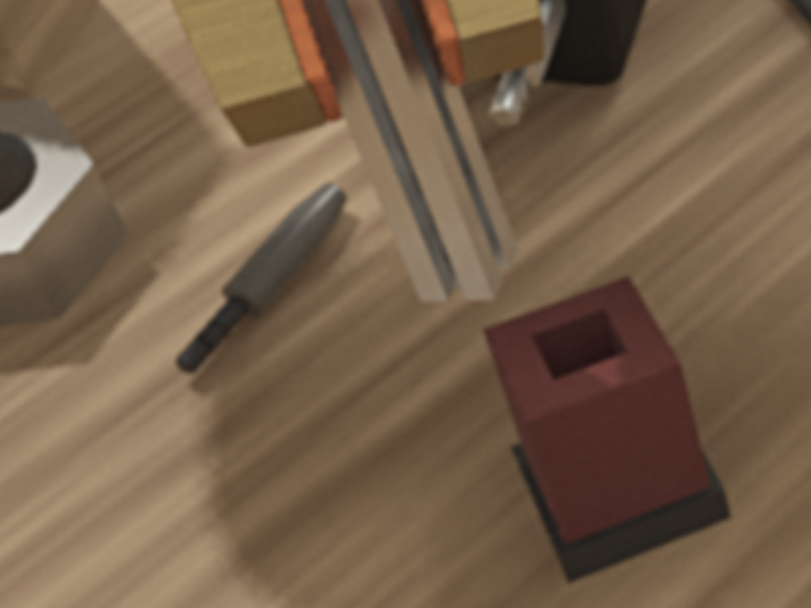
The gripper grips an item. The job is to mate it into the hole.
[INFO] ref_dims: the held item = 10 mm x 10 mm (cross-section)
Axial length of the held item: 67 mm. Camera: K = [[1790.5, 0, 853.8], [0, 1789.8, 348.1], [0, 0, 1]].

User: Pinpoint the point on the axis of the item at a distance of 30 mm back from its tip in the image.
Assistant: [391, 75]
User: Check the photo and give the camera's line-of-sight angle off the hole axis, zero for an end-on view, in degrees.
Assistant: 51°
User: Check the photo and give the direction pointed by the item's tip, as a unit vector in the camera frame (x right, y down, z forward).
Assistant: [0.18, 0.76, 0.62]
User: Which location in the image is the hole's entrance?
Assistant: [579, 343]
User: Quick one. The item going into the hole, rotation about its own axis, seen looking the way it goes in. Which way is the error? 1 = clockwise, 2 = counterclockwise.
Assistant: 1
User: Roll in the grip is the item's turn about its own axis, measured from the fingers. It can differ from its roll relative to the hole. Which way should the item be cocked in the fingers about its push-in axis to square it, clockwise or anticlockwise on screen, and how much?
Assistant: anticlockwise, 31°
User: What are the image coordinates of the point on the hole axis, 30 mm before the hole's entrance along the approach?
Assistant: [527, 163]
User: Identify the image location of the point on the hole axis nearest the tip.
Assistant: [552, 248]
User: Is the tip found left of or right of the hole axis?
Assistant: Left
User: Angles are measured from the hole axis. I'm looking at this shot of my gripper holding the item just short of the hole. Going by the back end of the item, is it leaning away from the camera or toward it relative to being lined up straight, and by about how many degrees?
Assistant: Away from the camera, 3°
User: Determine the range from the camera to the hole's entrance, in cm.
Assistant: 24.5 cm
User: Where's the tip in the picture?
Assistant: [470, 276]
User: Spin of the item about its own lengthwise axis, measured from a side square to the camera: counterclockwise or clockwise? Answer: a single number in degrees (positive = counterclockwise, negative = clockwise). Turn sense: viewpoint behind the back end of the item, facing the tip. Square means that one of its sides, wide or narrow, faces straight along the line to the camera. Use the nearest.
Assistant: -32
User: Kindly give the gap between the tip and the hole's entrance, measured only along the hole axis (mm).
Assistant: 16 mm
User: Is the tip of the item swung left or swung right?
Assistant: It's swung right.
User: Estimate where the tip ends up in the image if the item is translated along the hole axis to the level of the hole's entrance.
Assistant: [501, 370]
